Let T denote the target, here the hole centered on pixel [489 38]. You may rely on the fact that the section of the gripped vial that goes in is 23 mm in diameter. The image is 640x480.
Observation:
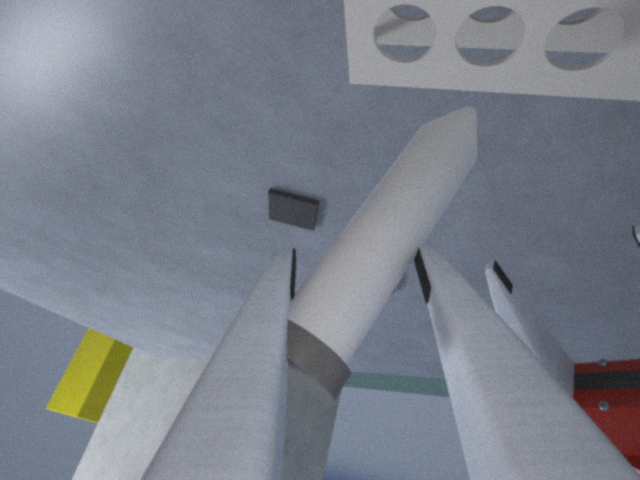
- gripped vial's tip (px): (469, 112)
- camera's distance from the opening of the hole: 18.5 cm
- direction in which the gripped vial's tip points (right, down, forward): [0.56, -0.72, 0.42]
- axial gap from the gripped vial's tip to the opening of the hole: 2.0 cm
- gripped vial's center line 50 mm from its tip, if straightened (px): (458, 220)
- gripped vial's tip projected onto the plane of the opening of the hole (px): (472, 78)
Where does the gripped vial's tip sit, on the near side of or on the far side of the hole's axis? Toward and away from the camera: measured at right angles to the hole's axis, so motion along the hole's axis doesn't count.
far side
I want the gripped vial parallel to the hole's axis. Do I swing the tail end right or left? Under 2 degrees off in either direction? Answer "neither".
right
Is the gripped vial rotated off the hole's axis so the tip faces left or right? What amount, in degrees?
right, 19 degrees
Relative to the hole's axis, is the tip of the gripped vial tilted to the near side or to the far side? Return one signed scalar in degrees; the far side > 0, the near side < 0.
5
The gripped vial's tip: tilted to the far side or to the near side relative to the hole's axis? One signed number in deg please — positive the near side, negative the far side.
-5
